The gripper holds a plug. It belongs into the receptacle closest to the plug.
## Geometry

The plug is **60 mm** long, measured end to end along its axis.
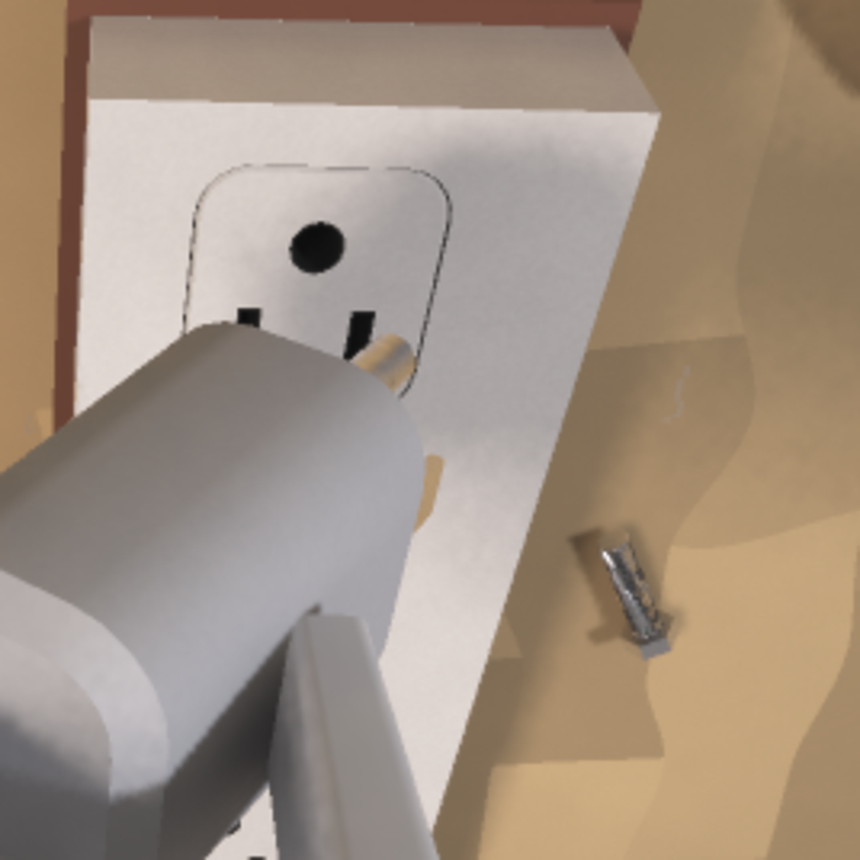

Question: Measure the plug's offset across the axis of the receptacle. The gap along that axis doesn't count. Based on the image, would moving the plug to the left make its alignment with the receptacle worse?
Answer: No
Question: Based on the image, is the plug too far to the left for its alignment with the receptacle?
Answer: No
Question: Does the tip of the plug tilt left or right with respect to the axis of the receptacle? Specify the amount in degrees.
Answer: 33° right
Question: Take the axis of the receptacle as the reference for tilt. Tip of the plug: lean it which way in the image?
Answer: Left
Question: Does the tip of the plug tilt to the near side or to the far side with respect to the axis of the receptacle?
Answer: far side
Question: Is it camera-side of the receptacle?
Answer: Yes.
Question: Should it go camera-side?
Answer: No.
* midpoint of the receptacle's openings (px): (308, 298)
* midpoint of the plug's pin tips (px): (382, 412)
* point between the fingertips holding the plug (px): (80, 692)
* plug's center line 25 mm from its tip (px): (243, 542)
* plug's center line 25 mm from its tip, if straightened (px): (420, 582)
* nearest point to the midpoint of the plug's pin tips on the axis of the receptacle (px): (340, 466)
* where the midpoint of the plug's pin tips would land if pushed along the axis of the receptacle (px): (344, 246)
